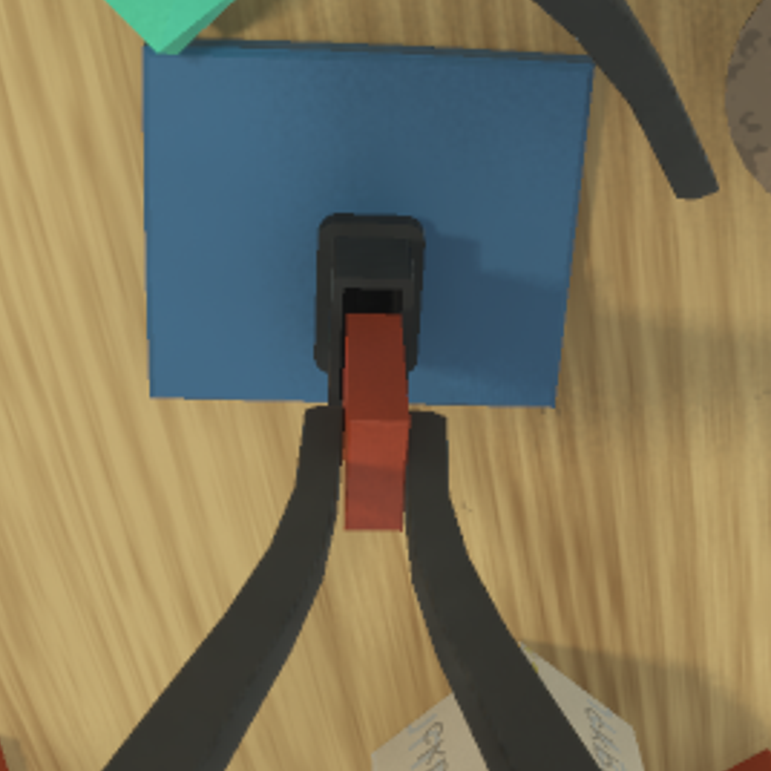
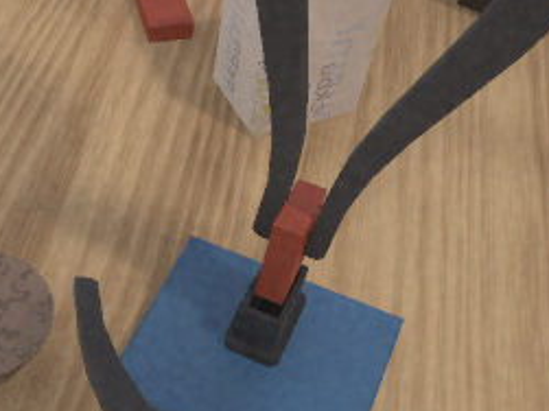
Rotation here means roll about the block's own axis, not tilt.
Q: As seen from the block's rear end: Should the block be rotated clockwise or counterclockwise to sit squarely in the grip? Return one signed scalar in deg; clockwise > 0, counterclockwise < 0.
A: 0
